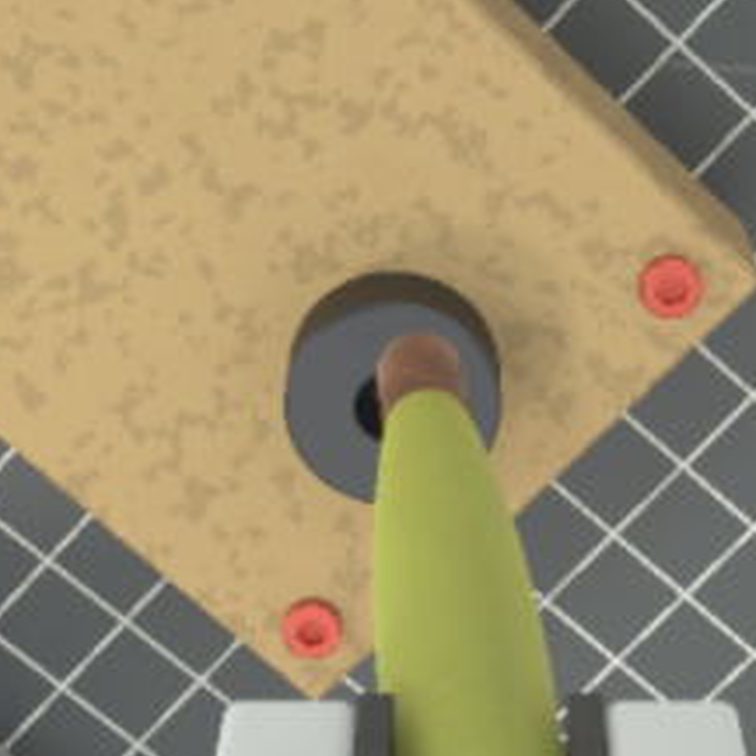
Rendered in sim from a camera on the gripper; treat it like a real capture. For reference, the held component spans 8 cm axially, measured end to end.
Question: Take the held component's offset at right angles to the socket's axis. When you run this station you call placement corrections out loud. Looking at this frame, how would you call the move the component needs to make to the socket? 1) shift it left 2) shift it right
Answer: 1

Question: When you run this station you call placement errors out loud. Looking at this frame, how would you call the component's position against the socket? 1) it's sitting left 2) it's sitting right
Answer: 2

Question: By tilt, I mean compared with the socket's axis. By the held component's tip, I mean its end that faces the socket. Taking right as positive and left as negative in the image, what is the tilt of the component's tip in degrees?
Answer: -3°

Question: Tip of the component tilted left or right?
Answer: Left

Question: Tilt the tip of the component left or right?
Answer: Right

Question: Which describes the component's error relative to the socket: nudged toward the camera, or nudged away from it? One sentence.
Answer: It's nudged toward the camera.

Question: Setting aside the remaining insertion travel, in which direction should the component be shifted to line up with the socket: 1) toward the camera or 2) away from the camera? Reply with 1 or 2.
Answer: 2

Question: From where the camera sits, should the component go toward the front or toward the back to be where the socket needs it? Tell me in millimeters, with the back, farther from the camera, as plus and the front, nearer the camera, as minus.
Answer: +10.6 mm
